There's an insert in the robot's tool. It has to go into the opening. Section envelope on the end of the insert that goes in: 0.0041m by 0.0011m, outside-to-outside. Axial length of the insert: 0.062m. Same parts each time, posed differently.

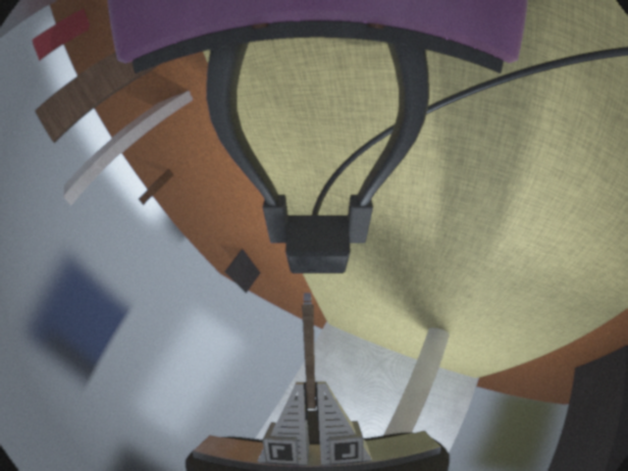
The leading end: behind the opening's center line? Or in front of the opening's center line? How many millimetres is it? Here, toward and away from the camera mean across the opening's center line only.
1.5 mm behind
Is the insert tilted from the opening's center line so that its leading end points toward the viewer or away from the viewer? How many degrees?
7° toward
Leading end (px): (307, 293)
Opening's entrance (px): (311, 270)
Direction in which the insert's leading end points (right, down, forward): [-0.04, -0.90, 0.43]

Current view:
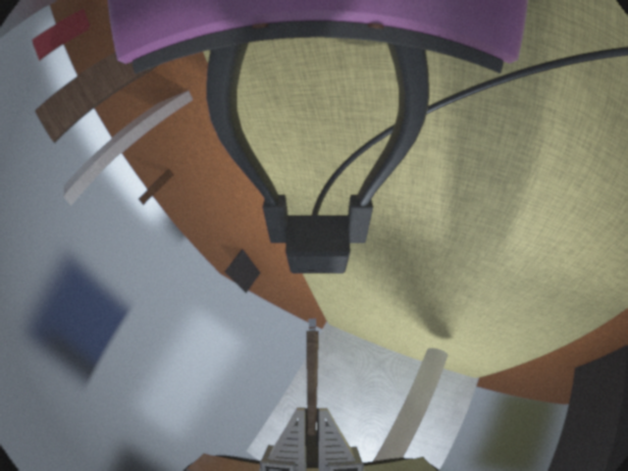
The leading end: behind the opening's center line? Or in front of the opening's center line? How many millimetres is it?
3.3 mm behind
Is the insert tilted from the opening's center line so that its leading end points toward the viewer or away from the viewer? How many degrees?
3° toward
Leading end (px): (312, 318)
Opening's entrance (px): (311, 270)
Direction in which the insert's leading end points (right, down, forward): [0.00, -0.87, 0.49]
